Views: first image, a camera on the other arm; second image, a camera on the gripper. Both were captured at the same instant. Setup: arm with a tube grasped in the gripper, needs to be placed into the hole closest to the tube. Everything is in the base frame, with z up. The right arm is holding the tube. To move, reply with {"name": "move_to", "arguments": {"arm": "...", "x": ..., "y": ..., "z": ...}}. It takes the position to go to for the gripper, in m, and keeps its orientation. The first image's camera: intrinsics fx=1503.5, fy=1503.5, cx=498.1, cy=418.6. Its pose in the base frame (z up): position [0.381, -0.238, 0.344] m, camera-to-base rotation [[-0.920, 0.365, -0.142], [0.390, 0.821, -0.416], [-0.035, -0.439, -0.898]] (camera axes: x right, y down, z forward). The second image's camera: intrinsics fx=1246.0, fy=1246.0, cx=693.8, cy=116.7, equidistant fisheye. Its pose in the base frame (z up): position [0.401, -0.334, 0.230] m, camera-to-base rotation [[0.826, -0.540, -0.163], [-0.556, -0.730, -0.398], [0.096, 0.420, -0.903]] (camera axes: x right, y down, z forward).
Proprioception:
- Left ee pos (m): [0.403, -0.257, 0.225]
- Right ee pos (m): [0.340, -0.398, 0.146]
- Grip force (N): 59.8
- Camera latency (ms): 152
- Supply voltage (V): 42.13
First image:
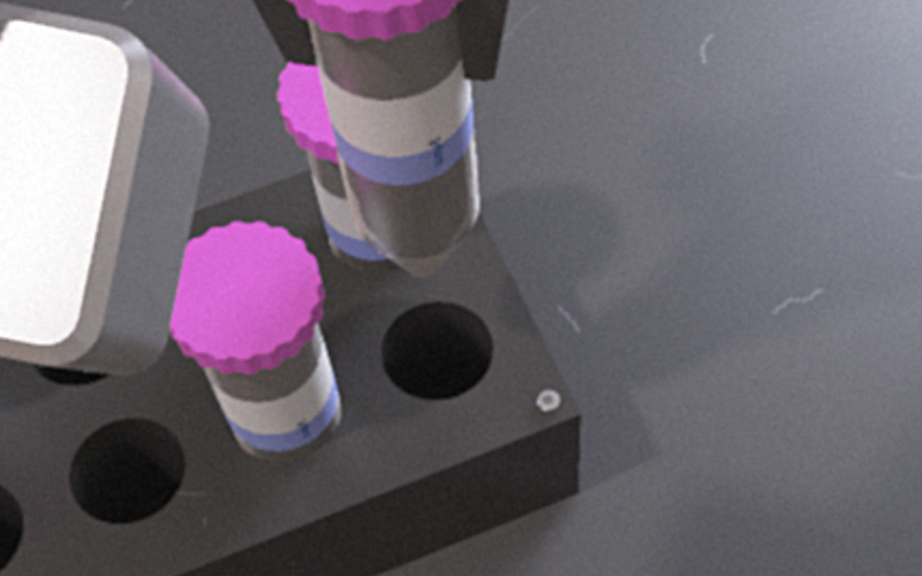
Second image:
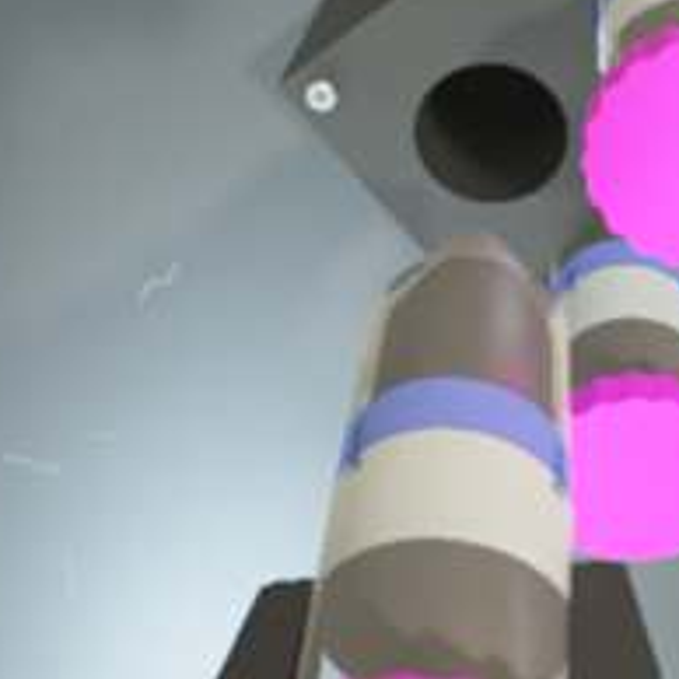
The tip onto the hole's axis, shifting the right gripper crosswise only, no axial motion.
{"name": "move_to", "arguments": {"arm": "right", "x": 0.340, "y": -0.398, "z": 0.146}}
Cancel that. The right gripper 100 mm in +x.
{"name": "move_to", "arguments": {"arm": "right", "x": 0.440, "y": -0.398, "z": 0.146}}
